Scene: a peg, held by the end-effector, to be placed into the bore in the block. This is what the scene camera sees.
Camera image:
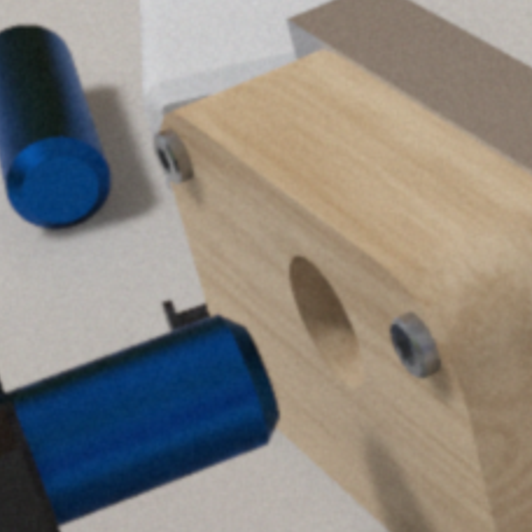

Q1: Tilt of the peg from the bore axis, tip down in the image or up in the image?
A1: down
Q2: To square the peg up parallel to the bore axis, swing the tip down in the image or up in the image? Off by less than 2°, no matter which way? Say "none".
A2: up
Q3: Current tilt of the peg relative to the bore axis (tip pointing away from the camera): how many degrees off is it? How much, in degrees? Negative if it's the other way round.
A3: -8
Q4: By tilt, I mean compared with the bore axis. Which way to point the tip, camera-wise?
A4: Away from the camera.
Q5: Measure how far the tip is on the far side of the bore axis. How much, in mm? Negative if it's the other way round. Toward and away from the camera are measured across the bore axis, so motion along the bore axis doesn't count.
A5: -0.8
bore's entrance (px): x=325, y=321
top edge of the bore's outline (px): x=294, y=256
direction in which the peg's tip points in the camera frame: [0.88, -0.33, 0.34]
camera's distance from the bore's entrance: 20.1 cm
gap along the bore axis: 7.4 mm
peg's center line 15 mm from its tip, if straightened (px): x=101, y=450
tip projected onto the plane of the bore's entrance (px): x=336, y=336
